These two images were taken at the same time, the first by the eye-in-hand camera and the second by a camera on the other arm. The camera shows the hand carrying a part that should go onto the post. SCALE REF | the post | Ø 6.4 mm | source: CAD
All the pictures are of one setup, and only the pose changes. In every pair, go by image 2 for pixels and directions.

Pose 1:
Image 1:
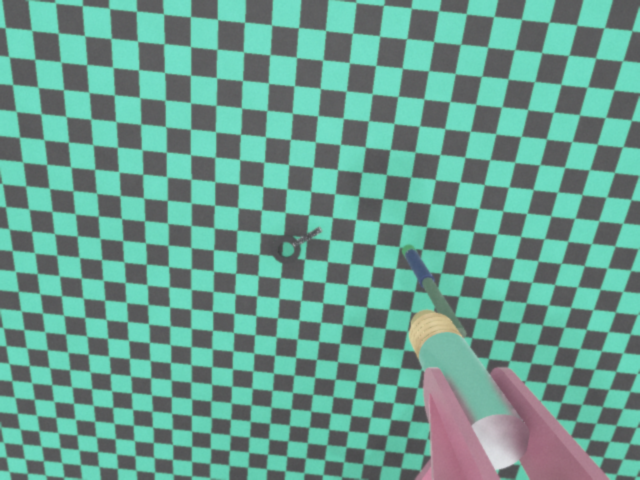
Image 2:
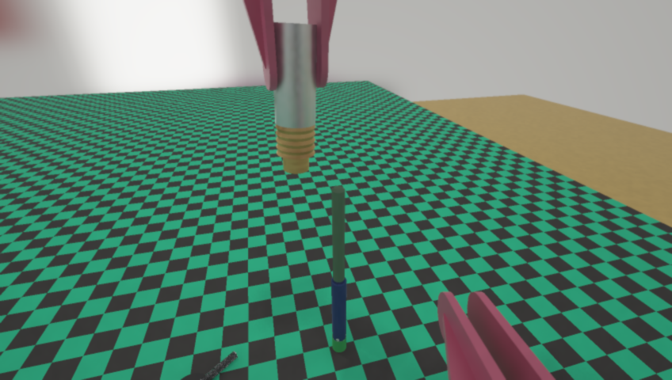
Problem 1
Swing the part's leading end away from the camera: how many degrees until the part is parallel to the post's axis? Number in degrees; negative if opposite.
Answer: 1
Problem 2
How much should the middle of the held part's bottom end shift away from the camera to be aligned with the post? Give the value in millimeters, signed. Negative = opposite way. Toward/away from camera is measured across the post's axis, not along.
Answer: -5
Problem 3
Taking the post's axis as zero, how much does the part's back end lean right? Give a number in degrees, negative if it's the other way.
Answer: 3

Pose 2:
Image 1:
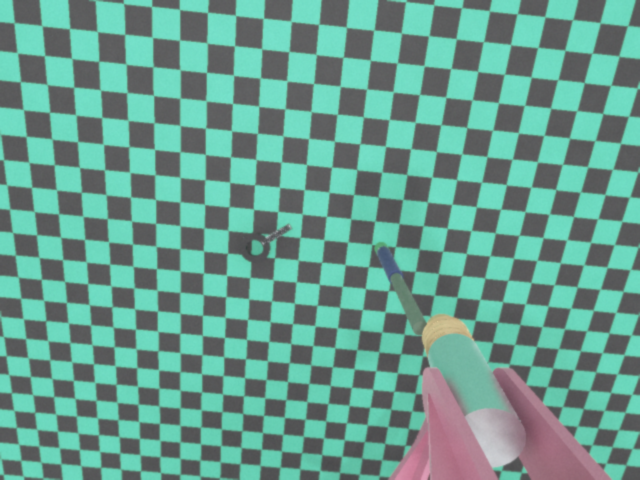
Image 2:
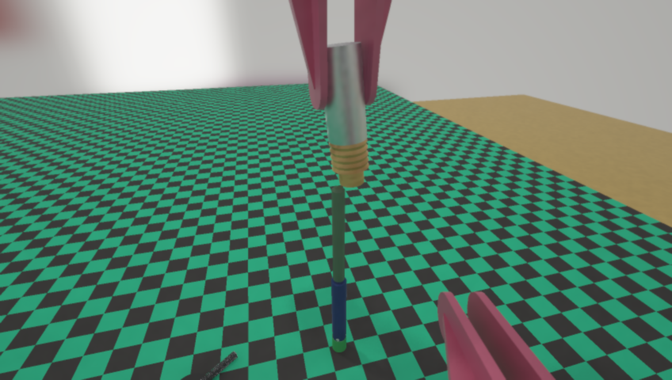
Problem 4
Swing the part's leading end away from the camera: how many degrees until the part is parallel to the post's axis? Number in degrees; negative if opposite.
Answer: 0
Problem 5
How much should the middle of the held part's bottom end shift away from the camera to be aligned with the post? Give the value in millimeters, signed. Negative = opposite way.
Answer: -4
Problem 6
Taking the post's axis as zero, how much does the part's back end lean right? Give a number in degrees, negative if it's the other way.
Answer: -6

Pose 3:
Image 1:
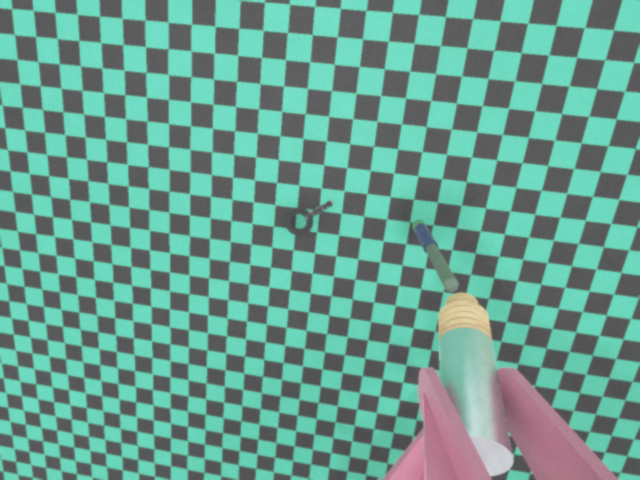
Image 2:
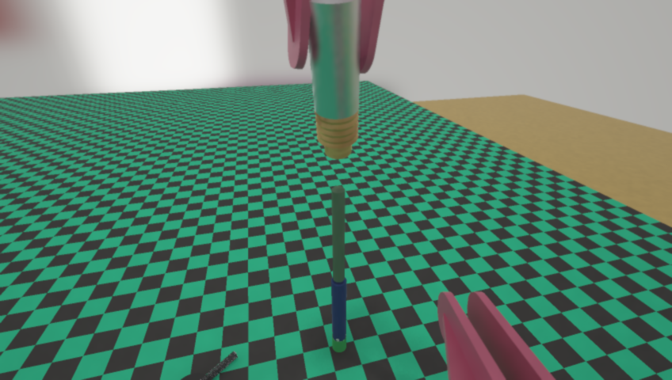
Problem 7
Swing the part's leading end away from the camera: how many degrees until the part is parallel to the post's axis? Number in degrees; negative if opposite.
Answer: -18
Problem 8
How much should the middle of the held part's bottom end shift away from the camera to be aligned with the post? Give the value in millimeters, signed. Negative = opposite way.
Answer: 0
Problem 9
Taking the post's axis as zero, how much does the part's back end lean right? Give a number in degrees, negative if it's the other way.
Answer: -1

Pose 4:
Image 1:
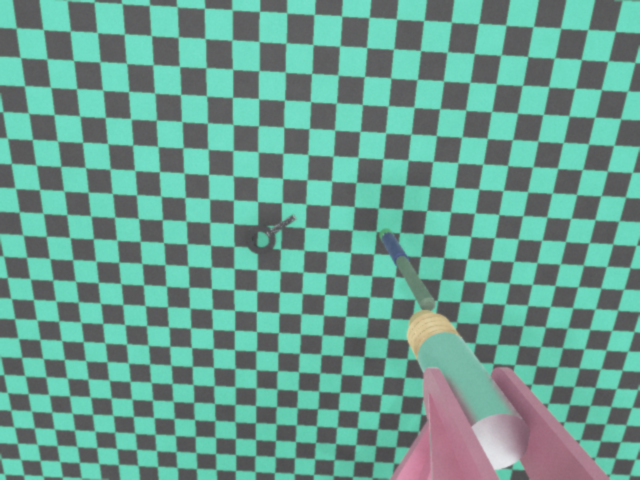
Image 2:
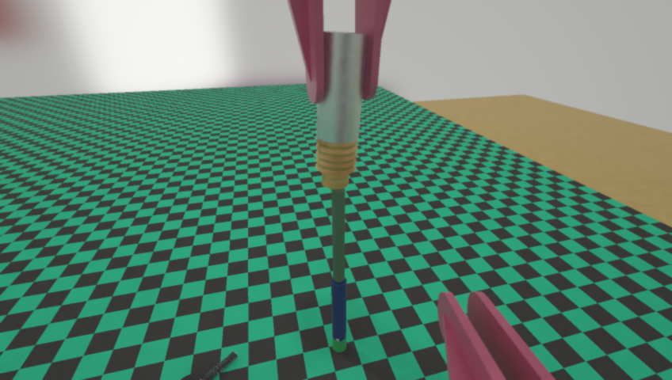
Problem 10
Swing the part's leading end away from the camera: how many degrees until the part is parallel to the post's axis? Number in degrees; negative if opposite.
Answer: 0
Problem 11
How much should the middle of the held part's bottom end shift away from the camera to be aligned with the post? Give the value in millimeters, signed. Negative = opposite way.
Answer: 6
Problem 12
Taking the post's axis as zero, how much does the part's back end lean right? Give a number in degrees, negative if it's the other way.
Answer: 3
